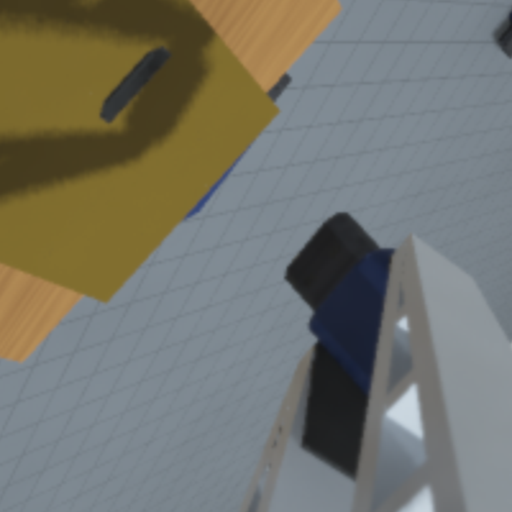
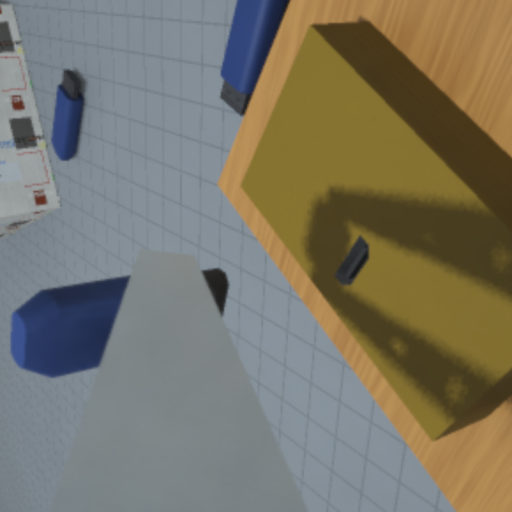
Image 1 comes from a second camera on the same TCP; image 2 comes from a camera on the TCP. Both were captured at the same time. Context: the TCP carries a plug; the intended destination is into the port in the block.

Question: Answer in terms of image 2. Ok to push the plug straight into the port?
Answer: No. Tilt the plug's back end 2.7° toward the bottom of the picture and 4.6° away from the viewer, pivoting on its tip. Turn it 21.3° clockwise, as seen from its back end. Then guide it straight in.
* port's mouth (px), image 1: [133, 82]
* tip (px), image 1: [311, 244]
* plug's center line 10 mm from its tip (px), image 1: [354, 291]
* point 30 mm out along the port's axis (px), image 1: [261, 200]
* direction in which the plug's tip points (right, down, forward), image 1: [-0.65, -0.72, 0.24]
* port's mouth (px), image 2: [353, 263]
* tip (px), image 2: [220, 299]
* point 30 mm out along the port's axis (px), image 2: [258, 288]
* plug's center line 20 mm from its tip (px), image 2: [145, 314]
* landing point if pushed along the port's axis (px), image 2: [353, 264]
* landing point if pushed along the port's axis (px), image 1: [133, 81]
